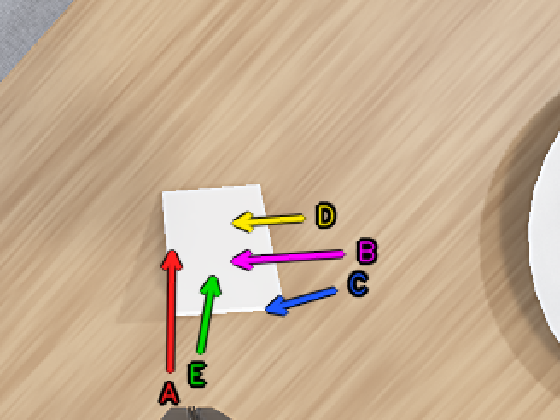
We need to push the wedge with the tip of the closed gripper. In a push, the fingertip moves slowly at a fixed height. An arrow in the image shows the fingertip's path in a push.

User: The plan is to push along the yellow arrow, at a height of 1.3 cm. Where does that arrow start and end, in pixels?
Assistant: From (301, 218) to (236, 223)

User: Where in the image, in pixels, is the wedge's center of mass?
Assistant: (218, 261)

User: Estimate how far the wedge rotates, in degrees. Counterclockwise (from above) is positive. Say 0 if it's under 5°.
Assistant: 21
